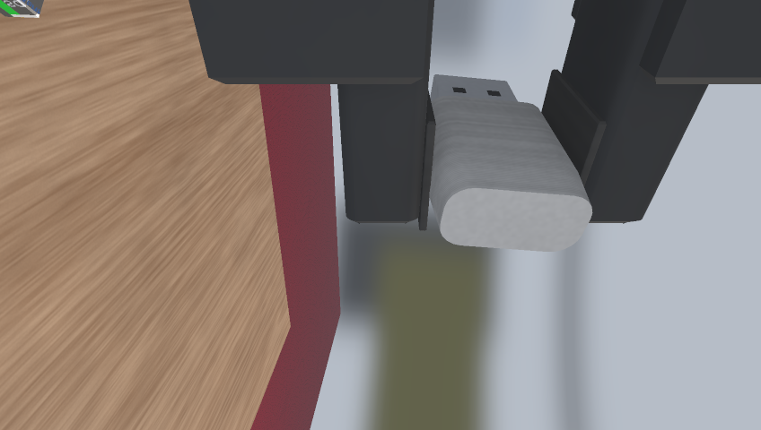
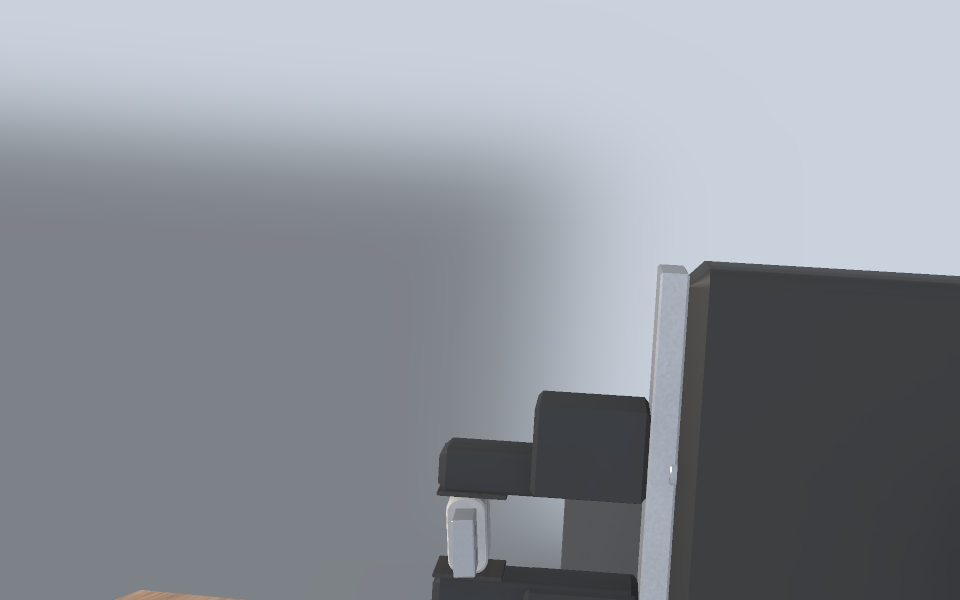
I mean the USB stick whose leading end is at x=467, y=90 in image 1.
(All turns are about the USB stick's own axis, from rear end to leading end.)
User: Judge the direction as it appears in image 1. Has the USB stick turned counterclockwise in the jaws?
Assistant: No
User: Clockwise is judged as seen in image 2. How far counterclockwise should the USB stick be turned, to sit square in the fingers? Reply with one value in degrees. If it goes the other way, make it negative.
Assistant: -5
